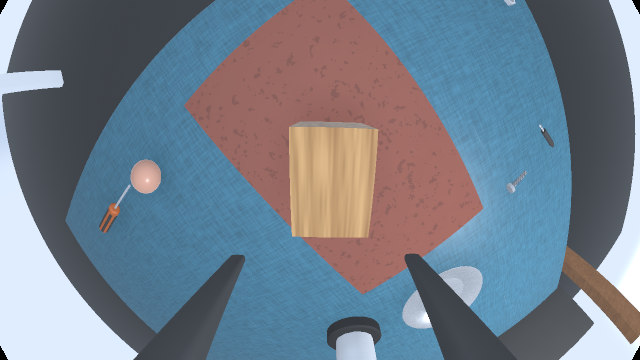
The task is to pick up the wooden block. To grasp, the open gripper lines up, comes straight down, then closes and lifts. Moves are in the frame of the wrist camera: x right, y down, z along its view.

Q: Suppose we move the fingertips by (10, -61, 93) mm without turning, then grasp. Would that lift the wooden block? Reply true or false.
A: true

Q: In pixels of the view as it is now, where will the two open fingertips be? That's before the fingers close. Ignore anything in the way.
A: (291, 149) and (376, 148)

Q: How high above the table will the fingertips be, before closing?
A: 40 mm
